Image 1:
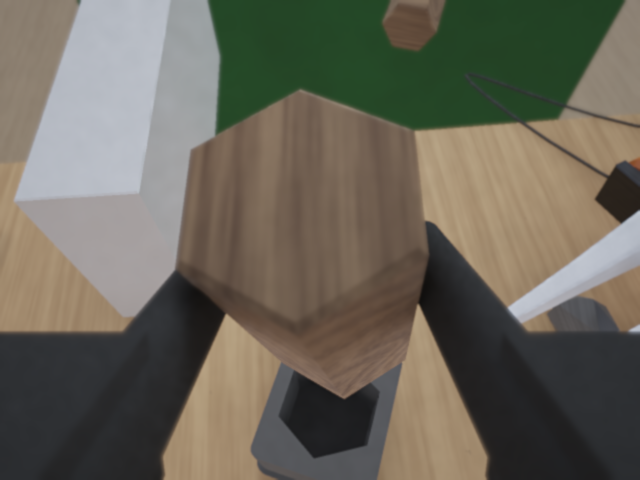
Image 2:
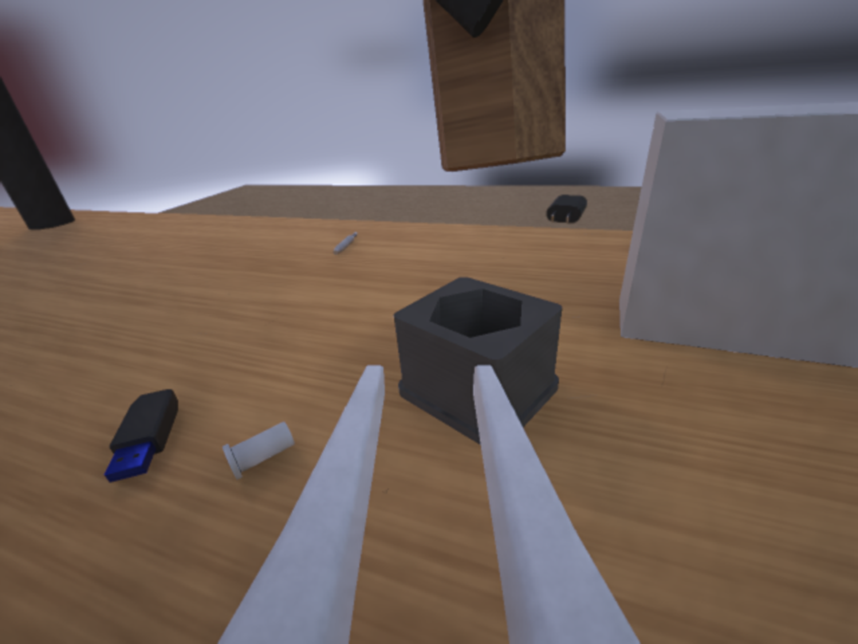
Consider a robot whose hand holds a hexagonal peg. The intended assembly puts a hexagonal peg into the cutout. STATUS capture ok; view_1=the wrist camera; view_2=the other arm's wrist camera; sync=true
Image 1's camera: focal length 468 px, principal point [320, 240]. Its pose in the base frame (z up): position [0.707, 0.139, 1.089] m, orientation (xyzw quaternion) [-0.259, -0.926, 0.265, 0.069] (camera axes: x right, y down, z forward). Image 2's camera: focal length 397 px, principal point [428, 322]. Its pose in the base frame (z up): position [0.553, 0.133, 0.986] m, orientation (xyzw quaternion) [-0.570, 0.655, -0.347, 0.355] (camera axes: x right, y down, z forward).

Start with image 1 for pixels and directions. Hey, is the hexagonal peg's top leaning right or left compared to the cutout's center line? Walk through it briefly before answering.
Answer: Bottom at [342, 327]
50 mm back along its center line: [320, 262]
If it were straight, that would be at [351, 231]
The difference has a component of 31.2 px left
At about 5.33 px/mm, that's 31.2 / 5.33 = 5.9 mm
Its top leans asin(5.9 / 50) = 7° that way, so its bottom points right
Answer: left

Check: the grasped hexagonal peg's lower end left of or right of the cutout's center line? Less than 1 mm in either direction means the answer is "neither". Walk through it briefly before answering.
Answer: Bottom at [342, 327], cutout at [329, 403]
Gap along the axis ≈ 53.7 mm
Pushed straight in, it lands at [338, 379]
Its miss has a component of 8.8 px right
Scale that way ≈ 2.67 px/mm
Offset = 8.8 / 2.67 = 3.3 mm
Answer: right

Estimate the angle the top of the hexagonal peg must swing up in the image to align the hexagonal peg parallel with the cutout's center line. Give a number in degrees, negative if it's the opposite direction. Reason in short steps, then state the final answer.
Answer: Bottom at [342, 327]
50 mm back along its center line: [320, 262]
If it were straight, that would be at [351, 231]
The difference has a component of 28.9 px down in the image
At about 4.57 px/mm, that's 28.9 / 4.57 = 6.3 mm
Its top leans asin(6.3 / 50) = 7° that way, so its bottom points up in the image
Answer: 7

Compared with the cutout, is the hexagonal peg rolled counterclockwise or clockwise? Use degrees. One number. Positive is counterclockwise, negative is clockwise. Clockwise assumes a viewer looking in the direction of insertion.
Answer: 17

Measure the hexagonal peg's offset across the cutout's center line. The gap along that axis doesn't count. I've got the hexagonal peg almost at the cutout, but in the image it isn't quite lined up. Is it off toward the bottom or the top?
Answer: top

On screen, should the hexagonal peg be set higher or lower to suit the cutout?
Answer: lower
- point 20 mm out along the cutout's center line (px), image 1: [330, 390]
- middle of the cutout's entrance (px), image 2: [476, 310]
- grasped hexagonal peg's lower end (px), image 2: [499, 164]
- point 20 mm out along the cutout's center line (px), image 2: [476, 262]
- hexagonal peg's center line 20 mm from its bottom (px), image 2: [494, 89]
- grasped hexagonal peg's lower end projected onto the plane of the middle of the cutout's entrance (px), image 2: [496, 318]

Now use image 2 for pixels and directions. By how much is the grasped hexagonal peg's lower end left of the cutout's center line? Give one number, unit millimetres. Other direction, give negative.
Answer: -7.4

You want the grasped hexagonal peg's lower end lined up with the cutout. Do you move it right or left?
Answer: left

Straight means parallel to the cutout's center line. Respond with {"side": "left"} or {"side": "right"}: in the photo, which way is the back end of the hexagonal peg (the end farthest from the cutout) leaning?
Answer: {"side": "left"}

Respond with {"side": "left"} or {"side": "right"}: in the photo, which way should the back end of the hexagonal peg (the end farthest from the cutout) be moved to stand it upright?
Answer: {"side": "right"}
